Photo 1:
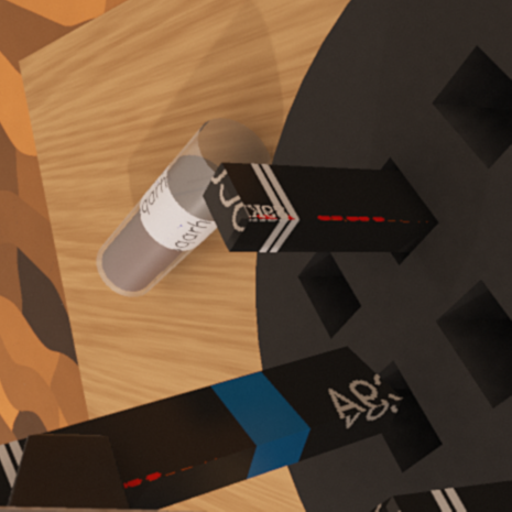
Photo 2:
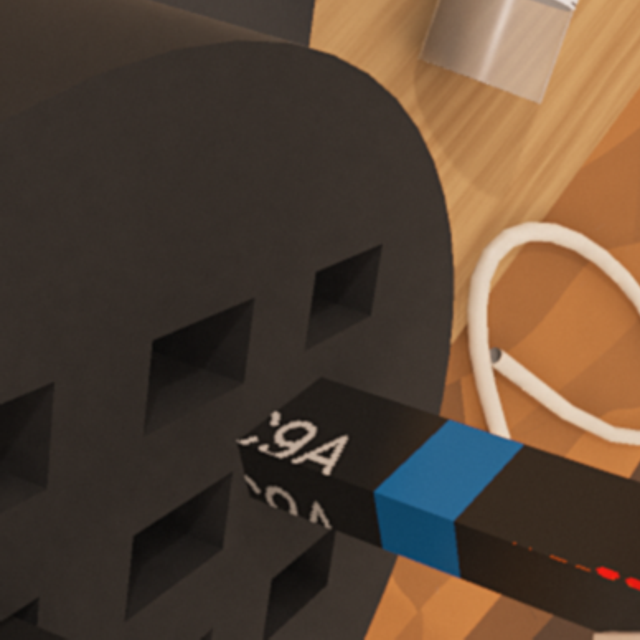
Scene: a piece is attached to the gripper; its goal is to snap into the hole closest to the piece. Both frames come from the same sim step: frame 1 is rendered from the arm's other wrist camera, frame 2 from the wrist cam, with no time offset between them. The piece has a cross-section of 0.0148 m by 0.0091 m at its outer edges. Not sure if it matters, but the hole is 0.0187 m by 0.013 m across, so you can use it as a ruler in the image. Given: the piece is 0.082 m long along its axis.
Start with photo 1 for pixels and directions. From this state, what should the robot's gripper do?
Swing the piece's rear end 11° up in the image, pivoting on its tip. Roll it 15° clockwise, as seen from its rear end. Shift the piece 6.1 mm down in the image and 5.6 mm away from the camera. Then guide it straight in.
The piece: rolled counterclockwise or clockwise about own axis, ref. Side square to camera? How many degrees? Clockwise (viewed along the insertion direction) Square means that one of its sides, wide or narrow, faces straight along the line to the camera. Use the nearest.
34° counterclockwise
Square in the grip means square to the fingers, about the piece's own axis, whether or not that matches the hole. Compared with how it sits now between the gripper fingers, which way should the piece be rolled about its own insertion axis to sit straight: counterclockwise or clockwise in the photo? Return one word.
counterclockwise
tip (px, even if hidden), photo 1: x=370, y=386
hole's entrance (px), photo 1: x=397, y=416
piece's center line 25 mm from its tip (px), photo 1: x=264, y=419
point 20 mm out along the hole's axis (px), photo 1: x=316, y=423
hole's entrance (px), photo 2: x=201, y=363
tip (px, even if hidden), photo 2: x=280, y=433
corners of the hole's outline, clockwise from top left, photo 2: x=152, y=340, x=255, y=297, x=244, y=383, x=142, y=437
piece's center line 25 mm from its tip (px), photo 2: x=439, y=490
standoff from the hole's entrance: 10.4 mm
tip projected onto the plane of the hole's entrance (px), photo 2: x=212, y=408
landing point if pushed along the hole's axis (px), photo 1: x=412, y=383
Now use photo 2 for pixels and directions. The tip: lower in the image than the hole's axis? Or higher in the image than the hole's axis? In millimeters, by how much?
4.8 mm lower
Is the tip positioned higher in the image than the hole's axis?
no
